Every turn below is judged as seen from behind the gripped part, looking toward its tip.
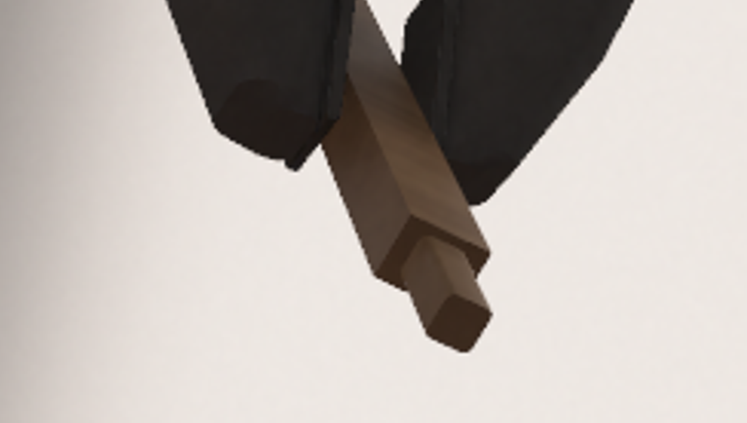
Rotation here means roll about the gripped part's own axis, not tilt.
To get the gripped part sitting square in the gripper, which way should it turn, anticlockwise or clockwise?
Clockwise

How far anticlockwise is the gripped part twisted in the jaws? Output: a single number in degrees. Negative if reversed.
9
